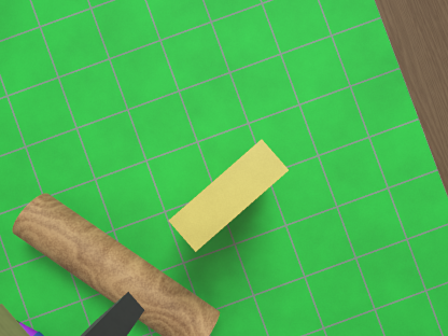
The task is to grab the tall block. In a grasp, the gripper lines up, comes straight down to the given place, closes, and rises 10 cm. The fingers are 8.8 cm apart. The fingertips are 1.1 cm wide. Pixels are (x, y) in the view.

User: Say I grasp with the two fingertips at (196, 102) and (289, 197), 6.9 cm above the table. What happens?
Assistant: It's held firmly, and lifts cleanly.
